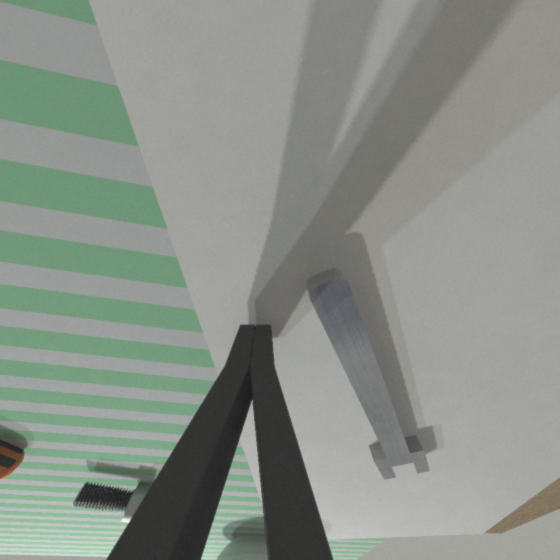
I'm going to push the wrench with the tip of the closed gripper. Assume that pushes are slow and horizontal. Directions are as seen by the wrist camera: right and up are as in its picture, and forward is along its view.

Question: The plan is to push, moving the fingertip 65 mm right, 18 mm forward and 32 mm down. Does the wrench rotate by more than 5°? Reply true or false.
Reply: true

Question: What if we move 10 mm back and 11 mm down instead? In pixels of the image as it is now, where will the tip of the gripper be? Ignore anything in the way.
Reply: (253, 373)

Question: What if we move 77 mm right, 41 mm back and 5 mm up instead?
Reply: (492, 368)
